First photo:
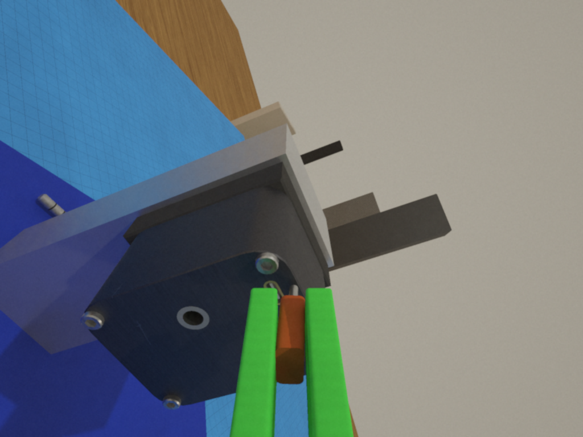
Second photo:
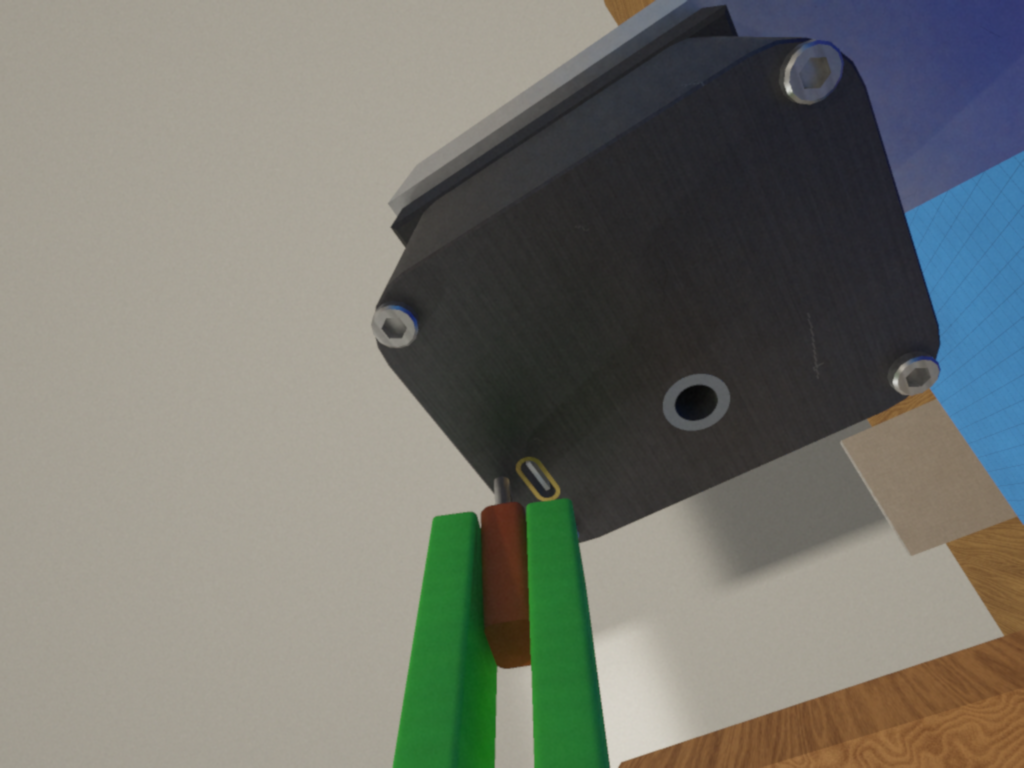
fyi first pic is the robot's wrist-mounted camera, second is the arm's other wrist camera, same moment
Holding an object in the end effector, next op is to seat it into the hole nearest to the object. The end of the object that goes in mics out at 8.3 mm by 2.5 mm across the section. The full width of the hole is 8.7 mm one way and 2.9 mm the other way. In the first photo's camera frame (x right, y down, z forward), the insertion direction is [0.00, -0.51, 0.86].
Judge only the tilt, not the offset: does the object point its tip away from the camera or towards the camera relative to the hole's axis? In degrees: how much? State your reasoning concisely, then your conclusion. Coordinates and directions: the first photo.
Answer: If it were straight, the object would be seen about 43° from end-on
It's seen about 36° from end-on
Its tail end leans 43 - 36 = 7° towards the camera, so its tip points away from the camera
Final answer: Away, 7°
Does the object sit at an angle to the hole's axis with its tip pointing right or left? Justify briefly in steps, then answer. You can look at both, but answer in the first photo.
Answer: Tip at [293, 296]
20 mm back along its center line: [290, 344]
If it were straight, that would be at [294, 352]
The difference has a component of 3.8 px left
At about 4.05 px/mm, that's 3.8 / 4.05 = 0.9 mm
Its tail end leans asin(0.9 / 20) = 3° that way, so its tip points right
Final answer: Right
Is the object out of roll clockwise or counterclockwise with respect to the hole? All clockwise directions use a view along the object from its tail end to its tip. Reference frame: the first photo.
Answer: Clockwise
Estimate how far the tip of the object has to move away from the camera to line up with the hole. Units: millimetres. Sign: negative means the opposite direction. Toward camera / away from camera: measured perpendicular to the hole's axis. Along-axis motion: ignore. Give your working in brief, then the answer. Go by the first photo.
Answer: The first photo: tip at [293, 296], hole at [274, 293]
The second photo: tip at [504, 493], hole at [538, 479]
Let g be the gap along the axis, d the offset away from the first photo's camera, and s the offset to the right in the first photo
s ≈ 5.7 mm
In the first photo it looks 0.6 mm out along the axis: 0.68 g + 0.74 d - 0.03 s = 0.6
In the second photo it looks 2.0 mm out along the axis: 0.63 g - 0.78 d + 0.07 s = 2.0
Solving: g = 1.8 mm, d = -0.6 mm
Final answer: 0.6
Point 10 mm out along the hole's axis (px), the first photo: [273, 317]
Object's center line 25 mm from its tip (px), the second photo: [514, 632]
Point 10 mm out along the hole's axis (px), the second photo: [540, 521]
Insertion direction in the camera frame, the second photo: [0.00, -0.50, 0.87]
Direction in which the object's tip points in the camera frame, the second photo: [-0.06, -0.59, 0.80]
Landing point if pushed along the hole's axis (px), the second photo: [504, 486]
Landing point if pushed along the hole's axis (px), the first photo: [293, 291]
